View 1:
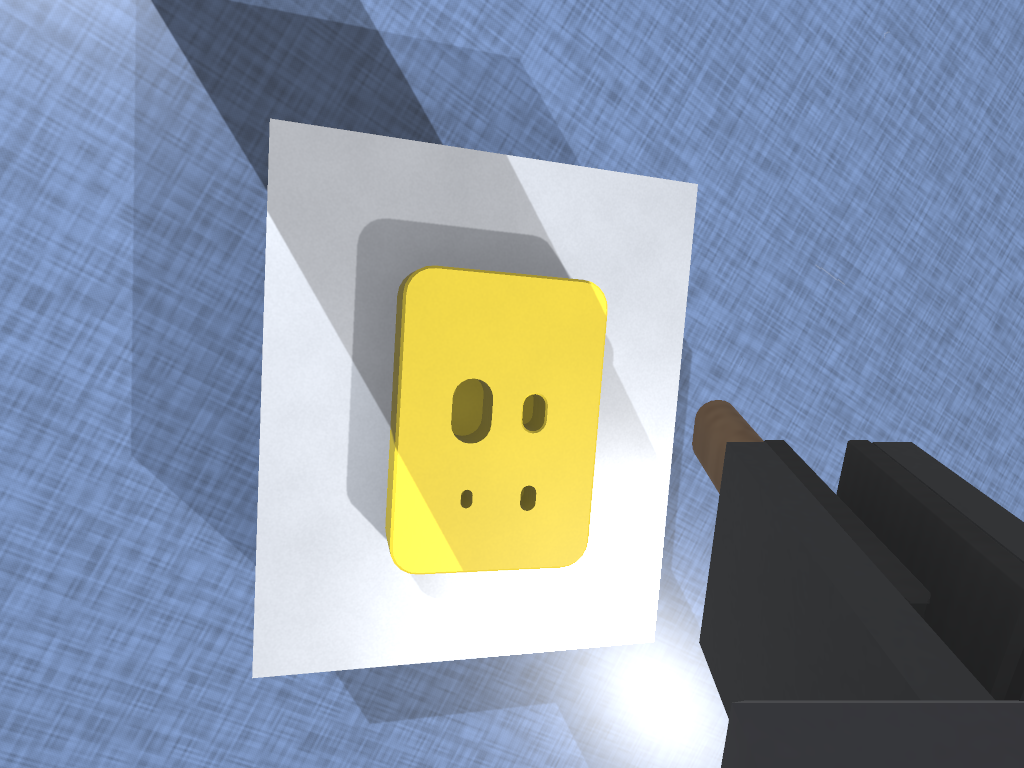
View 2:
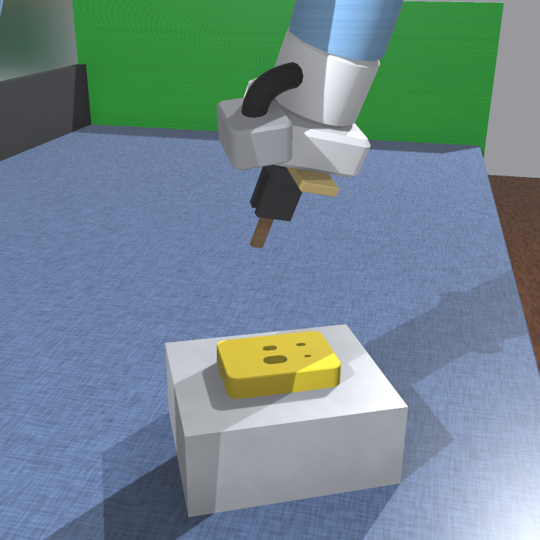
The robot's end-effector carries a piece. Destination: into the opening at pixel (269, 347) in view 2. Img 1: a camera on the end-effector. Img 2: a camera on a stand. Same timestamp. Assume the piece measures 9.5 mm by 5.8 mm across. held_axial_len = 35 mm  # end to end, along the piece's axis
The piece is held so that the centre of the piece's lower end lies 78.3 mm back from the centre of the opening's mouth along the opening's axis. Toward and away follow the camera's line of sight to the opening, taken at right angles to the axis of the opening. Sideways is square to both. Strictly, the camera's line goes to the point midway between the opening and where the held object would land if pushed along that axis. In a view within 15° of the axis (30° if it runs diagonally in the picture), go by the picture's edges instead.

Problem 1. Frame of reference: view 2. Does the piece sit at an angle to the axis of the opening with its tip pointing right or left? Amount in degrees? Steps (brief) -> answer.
Tip at (256, 245)
20 mm back along its center line: (266, 220)
If it were straight, that would be at (256, 216)
The difference has a component of 9.6 px right
At about 1.54 px/mm, that's 9.6 / 1.54 = 6.2 mm
Its tail end leans asin(6.2 / 20) = 18° that way, so its tip points left
So: Left, 18 deg
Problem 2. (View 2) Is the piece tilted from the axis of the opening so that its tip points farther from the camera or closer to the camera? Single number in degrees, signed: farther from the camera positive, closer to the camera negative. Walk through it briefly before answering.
Tip at (256, 245)
20 mm back along its center line: (266, 220)
If it were straight, that would be at (256, 216)
The difference has a component of 1.8 px closer to the camera
At about 0.48 px/mm, that's 1.8 / 0.48 = 3.8 mm
Its tail end leans asin(3.8 / 20) = 11° that way, so its tip points farther from the camera
So: +11
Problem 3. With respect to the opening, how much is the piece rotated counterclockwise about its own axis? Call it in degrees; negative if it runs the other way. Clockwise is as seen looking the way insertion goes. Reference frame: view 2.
+6
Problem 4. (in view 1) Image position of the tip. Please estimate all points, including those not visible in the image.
(713, 430)
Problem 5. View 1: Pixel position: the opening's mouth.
(534, 413)
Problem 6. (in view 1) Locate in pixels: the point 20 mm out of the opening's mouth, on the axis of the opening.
(561, 426)
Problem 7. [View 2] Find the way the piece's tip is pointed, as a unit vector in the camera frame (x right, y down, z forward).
[-0.32, 0.79, 0.52]
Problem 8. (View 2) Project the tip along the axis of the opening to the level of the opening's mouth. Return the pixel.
(256, 349)
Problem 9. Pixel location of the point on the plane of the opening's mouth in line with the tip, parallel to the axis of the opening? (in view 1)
(537, 376)
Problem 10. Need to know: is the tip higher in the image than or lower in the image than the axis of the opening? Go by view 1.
Higher
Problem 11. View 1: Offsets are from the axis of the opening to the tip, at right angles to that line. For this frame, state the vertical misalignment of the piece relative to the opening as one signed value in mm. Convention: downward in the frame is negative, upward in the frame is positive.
+9.2 mm
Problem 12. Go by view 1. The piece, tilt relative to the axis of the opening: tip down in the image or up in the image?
Up
